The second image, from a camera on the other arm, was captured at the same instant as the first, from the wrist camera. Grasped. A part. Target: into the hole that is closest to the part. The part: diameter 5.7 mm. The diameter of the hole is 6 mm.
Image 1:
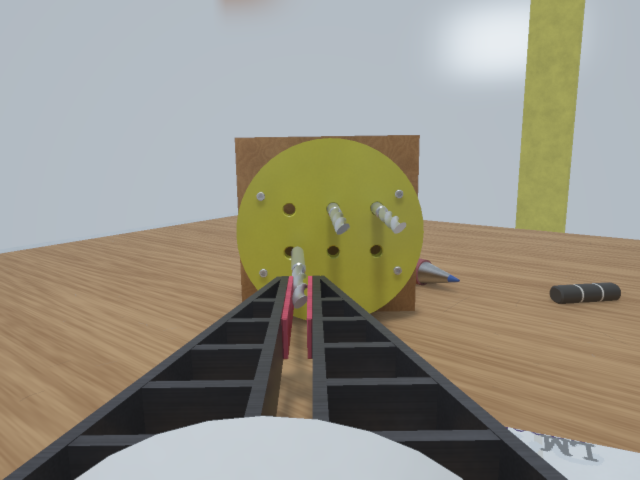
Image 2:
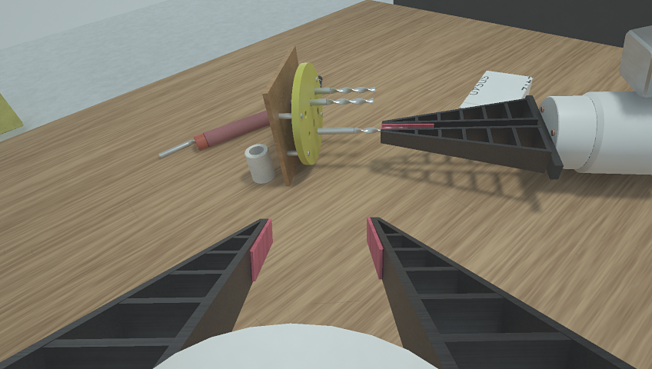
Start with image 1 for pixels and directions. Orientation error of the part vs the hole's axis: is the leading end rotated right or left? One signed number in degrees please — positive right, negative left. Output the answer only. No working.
-1

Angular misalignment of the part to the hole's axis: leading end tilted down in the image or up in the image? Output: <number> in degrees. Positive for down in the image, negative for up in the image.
0

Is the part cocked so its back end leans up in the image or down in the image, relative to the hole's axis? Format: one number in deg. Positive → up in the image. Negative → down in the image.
0

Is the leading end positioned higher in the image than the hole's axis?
yes

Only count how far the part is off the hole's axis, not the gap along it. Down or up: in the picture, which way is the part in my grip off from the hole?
up

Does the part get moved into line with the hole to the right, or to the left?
left

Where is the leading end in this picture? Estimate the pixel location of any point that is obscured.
[297, 252]

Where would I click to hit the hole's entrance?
[290, 252]

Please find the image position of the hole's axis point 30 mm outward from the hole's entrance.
[288, 268]

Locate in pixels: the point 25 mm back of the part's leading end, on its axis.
[298, 265]

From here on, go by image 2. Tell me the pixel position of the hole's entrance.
[309, 135]

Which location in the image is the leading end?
[317, 131]

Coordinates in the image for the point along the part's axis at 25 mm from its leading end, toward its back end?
[344, 130]

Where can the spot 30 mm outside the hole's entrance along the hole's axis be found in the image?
[342, 135]

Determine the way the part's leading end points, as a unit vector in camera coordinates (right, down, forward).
[-0.98, -0.01, 0.18]

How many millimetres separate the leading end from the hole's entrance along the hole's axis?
6.8 mm

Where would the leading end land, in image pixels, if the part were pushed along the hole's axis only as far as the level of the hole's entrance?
[310, 131]

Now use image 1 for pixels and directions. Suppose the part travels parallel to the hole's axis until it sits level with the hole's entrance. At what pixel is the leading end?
[297, 249]

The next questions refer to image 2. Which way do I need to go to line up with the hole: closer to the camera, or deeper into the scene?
Closer to the camera.
